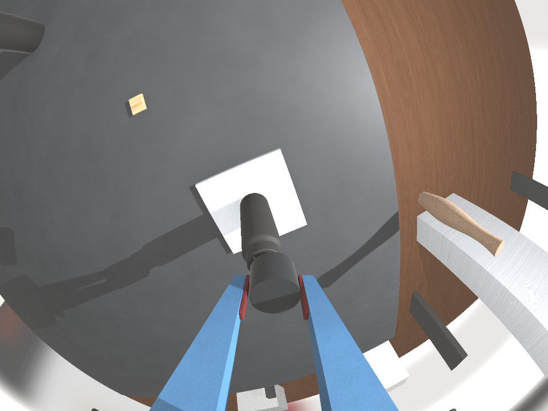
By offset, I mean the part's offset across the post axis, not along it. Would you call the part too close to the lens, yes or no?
No

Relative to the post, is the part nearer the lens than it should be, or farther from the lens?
Farther

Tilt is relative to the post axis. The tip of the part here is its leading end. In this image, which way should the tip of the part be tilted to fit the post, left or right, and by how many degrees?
Left, 5 degrees

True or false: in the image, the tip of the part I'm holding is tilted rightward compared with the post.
True

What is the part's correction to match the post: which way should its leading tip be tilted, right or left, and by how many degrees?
Left, 5 degrees

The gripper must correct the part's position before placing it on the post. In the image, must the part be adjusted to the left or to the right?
To the left

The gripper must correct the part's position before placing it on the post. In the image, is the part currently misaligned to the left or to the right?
To the right
